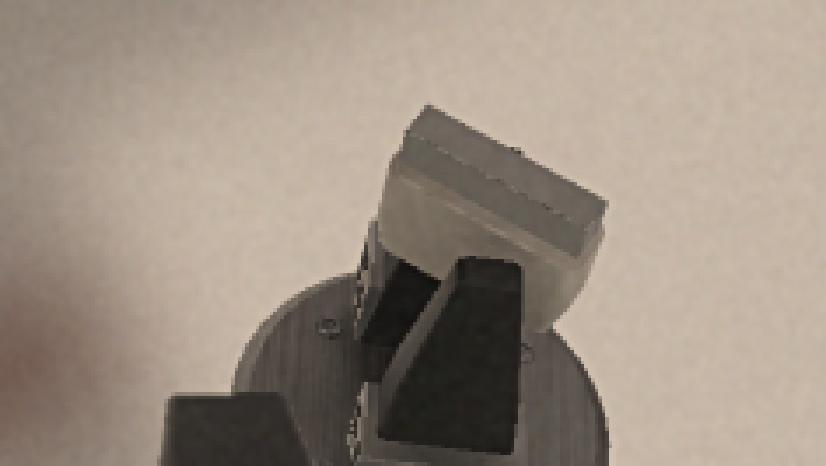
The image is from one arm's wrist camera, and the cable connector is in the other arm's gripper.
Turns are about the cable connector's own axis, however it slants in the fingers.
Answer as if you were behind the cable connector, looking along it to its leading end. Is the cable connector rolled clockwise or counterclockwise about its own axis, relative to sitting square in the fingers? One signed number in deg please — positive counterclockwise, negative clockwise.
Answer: 29
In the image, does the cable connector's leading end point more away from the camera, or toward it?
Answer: toward
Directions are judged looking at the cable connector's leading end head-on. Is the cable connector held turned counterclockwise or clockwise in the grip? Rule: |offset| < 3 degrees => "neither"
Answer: clockwise
